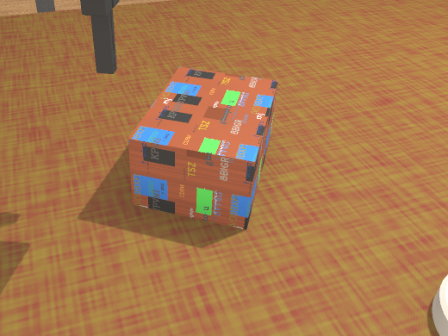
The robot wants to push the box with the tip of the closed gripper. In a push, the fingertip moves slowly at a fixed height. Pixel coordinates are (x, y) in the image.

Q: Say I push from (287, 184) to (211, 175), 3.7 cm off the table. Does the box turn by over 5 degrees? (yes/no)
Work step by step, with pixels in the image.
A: In the image, it goes mostly left.
The center of mass is at (209, 139).
The push's line passes below the center of mass.
Pushing left, below the center of mass, turns it clockwise.
Answer: yes
